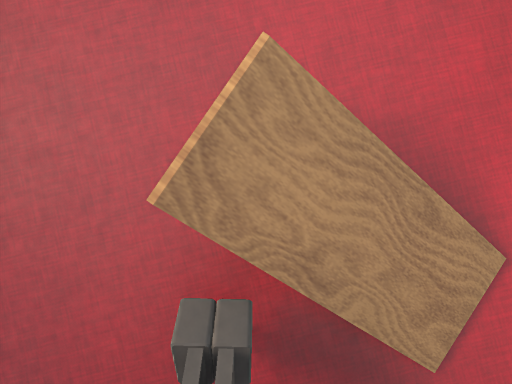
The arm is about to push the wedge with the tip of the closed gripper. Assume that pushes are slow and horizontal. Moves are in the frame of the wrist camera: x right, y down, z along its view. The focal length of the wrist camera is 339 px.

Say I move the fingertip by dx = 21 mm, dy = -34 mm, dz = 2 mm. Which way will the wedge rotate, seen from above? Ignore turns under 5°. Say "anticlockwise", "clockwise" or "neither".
clockwise

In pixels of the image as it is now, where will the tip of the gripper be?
(285, 211)
